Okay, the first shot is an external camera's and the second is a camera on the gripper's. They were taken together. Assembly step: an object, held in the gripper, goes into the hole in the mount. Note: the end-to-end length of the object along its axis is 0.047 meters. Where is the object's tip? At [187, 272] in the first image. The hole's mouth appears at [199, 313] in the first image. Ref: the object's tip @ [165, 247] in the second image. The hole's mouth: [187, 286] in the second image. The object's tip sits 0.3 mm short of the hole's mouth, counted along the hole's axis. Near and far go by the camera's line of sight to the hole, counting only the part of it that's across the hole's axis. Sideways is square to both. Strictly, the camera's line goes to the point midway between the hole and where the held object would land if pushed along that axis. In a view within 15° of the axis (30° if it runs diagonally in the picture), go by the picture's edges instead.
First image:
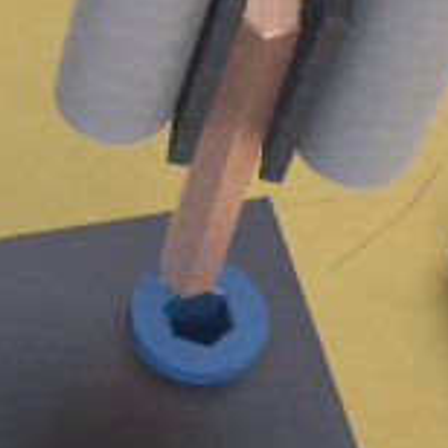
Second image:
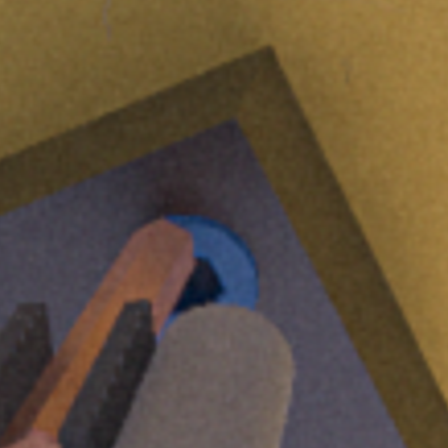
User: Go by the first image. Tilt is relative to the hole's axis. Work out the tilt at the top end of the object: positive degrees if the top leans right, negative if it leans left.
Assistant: -2°

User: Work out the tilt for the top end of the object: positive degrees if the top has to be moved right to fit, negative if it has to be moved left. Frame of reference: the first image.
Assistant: +2°

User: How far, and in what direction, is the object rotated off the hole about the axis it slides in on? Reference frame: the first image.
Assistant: 22 degrees clockwise

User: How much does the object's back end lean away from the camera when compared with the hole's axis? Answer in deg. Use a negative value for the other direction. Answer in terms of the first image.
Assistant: -1

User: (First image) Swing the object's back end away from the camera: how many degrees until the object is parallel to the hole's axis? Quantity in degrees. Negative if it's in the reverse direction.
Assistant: 1
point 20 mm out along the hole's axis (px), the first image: [240, 213]
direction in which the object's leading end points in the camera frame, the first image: [0.01, 0.47, 0.88]
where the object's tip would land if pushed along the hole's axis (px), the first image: [186, 273]
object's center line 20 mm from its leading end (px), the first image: [218, 171]
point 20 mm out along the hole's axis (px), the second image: [155, 363]
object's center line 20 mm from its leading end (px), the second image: [121, 323]

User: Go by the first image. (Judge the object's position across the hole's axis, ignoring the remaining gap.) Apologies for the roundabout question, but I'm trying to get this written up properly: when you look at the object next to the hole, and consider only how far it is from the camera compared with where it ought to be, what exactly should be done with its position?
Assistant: Move it closer to the camera

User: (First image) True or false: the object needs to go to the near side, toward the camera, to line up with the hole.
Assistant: True

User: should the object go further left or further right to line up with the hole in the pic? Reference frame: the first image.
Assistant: further right

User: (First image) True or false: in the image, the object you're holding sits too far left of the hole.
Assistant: True
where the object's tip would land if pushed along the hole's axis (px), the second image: [165, 246]
